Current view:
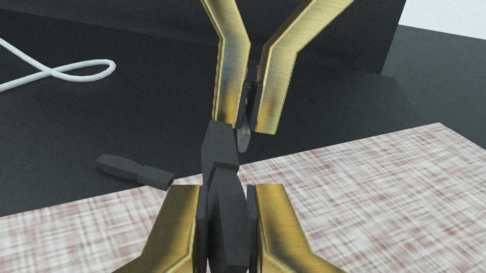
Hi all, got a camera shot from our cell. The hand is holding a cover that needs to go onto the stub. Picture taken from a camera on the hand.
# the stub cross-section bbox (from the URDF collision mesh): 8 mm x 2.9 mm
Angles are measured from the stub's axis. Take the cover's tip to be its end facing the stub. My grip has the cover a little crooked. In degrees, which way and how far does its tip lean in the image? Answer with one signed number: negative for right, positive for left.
5°

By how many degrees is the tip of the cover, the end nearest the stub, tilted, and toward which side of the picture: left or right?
5° to the left

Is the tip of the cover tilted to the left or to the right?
The tip is tilted to the left.

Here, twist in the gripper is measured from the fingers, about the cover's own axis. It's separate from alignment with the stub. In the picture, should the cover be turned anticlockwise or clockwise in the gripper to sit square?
anticlockwise

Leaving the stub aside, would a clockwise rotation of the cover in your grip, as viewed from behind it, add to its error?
Yes

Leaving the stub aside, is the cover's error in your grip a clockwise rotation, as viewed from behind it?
Yes

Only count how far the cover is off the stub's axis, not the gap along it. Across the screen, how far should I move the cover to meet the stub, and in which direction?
9.3 mm to the right

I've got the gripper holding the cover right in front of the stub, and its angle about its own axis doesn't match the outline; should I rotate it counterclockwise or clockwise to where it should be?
Rotate it 3° counterclockwise.

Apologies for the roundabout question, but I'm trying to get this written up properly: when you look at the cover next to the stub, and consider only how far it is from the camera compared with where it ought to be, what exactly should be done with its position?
Move it farther from the camera

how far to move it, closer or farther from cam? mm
farther, 2.9 mm

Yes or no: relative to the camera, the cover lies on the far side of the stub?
No

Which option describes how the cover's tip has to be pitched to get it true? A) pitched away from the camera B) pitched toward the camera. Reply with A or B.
A
